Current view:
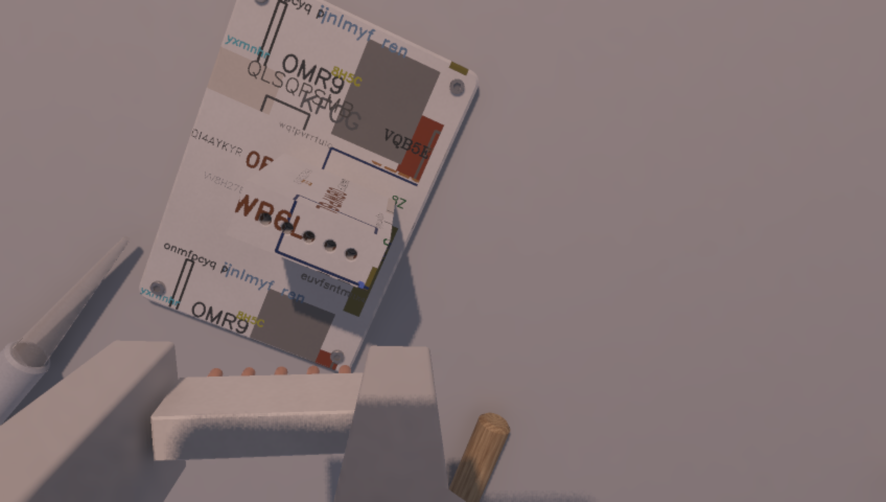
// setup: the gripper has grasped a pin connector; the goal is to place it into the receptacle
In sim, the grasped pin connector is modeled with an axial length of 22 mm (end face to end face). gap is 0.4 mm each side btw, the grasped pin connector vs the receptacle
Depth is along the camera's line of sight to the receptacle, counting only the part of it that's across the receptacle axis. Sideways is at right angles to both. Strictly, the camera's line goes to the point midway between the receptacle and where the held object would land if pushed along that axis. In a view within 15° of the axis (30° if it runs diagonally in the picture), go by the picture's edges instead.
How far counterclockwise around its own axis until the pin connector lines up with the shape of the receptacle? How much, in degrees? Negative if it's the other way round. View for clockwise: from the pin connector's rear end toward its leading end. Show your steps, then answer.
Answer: Across its leading end, its midline runs from (210, 374) to (350, 370)
Matched to the receptacle, that would run from (214, 348) to (345, 395)
So it's rolled about 23° counterclockwise
Answer: -23

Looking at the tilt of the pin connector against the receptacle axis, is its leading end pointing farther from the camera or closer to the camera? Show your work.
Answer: Leading end at (281, 372)
20 mm back along its center line: (261, 429)
If it were straight, that would be at (251, 443)
The difference has a component of 16.1 px closer to the camera
At about 6.7 px/mm, that's 16.1 / 6.7 = 2.4 mm
Its rear end leans asin(2.4 / 20) = 7° that way, so its leading end points farther from the camera
Answer: Farther

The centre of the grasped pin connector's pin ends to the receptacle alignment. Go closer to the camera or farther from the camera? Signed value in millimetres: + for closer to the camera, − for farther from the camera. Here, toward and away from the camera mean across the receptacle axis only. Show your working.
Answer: Leading end at (281, 372), receptacle at (308, 237)
Gap along the axis ≈ 43.5 mm
Pushed straight in, it lands at (319, 282)
Its miss has a component of 35.8 px farther from the camera
Scale that way ≈ 4.21 px/mm
Offset = 35.8 / 4.21 = 8.5 mm
Answer: 8.5

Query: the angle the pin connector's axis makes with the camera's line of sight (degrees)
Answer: 23°

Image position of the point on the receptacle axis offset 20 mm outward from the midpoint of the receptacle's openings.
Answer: (292, 264)

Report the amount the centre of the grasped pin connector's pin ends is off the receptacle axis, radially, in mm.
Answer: 10.8 mm
